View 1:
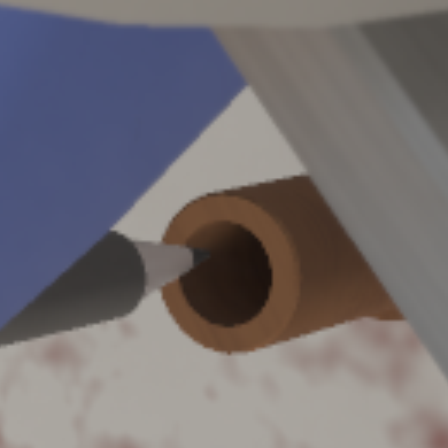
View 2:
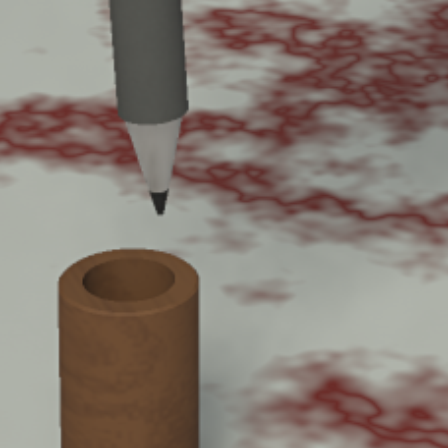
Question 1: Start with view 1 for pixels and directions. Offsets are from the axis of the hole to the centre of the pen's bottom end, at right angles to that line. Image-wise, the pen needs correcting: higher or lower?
Lower

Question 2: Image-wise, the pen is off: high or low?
High

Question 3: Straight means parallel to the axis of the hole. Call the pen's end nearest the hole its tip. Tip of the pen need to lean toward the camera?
No

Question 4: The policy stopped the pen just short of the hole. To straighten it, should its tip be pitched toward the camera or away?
Its tip should be pitched away from the camera.

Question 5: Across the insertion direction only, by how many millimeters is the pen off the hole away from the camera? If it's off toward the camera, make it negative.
-4 mm
